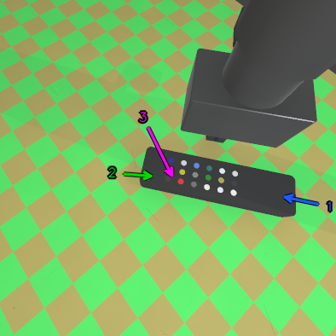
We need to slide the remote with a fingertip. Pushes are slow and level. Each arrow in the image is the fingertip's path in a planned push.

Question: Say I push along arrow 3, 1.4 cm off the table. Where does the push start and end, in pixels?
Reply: From (148, 128) to (171, 175)

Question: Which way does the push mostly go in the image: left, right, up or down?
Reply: down

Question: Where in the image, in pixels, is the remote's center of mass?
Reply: (215, 181)

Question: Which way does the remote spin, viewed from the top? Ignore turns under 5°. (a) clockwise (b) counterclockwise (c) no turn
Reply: b
